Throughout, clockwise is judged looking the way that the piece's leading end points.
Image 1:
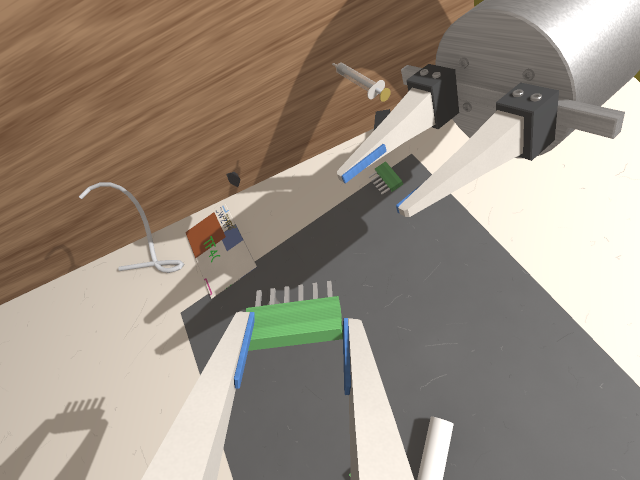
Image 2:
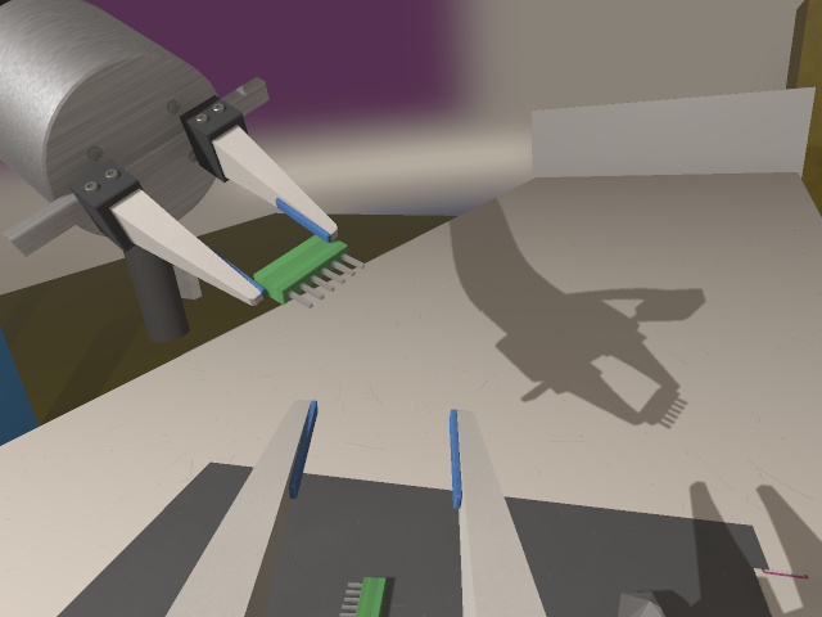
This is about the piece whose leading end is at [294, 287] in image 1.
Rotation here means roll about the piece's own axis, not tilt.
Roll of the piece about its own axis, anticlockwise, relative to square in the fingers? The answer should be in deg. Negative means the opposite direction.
12
